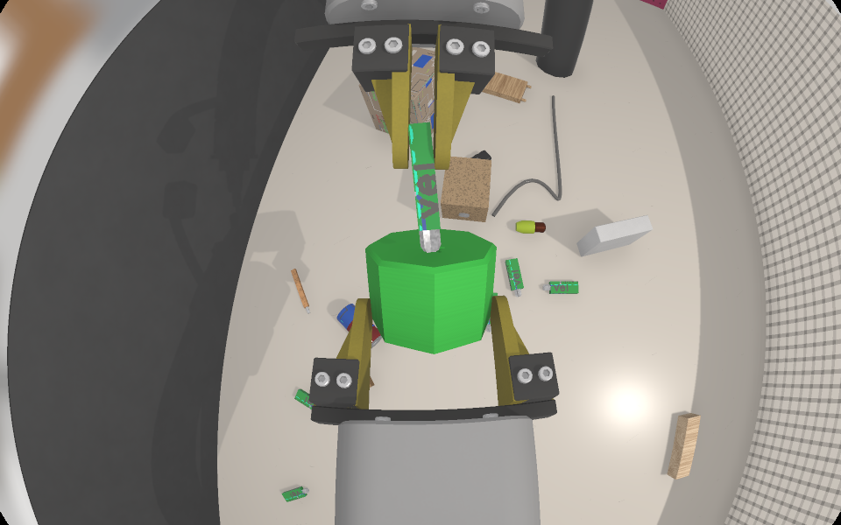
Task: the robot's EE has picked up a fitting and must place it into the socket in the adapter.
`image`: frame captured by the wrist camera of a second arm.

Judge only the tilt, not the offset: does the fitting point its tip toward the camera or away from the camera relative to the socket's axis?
toward
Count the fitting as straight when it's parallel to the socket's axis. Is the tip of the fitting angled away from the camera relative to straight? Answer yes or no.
no
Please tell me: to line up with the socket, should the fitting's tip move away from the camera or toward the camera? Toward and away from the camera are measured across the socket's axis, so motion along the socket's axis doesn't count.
away
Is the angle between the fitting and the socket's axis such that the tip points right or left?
right
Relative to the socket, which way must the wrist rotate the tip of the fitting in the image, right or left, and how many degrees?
Left, 5 degrees
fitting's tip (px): (431, 251)
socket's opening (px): (432, 249)
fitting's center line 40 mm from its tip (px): (419, 135)
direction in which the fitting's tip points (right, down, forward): [0.10, 0.97, 0.23]
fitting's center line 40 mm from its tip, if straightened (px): (430, 133)
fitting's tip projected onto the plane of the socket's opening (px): (431, 258)
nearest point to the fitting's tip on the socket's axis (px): (432, 242)
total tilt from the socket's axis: 9 deg
